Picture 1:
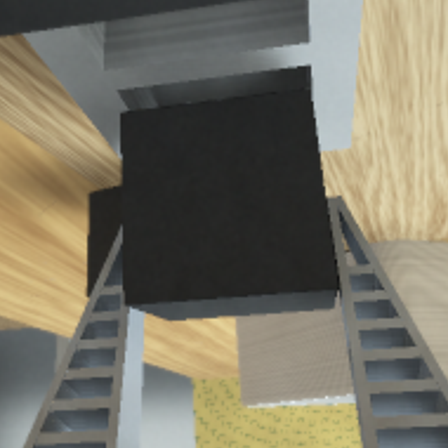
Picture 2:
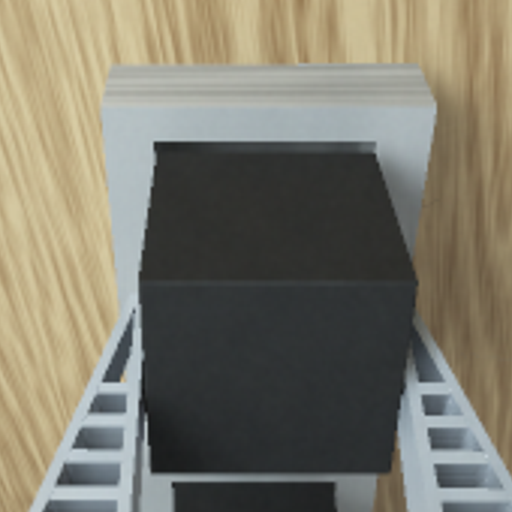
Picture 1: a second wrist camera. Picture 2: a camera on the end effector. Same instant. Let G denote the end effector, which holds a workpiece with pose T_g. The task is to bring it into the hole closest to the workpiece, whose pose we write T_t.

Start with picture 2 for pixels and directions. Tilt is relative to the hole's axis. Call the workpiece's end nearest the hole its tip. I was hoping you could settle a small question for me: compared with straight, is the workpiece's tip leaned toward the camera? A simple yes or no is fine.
No
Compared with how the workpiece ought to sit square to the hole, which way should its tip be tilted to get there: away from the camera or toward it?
Toward it
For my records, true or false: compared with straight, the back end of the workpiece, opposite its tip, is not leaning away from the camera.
True
